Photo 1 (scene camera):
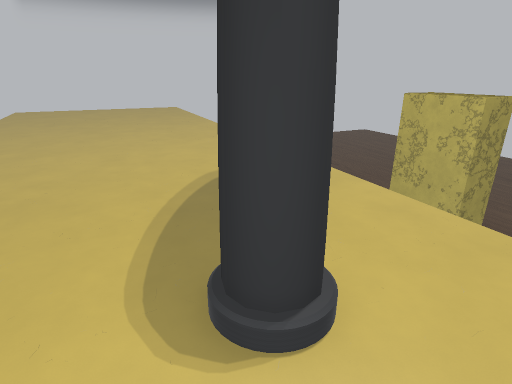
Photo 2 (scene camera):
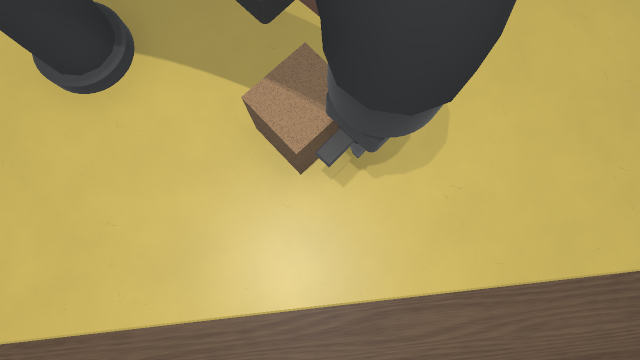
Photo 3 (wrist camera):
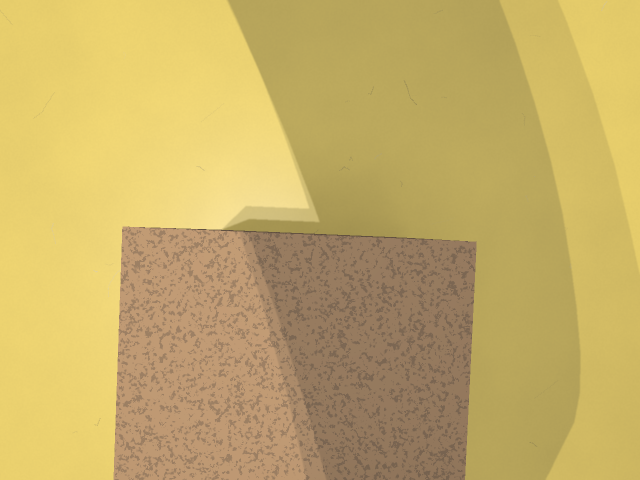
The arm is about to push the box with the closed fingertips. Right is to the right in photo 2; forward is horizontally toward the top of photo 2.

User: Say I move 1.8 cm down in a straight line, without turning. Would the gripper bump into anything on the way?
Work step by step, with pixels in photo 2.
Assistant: Path of the gripper's tip: [358, 152] to [356, 157]
Height above the table: 0.6 cm to -1.2 cm
After 0.6 cm, a finger hits the table at [355, 152].
Answer: Yes
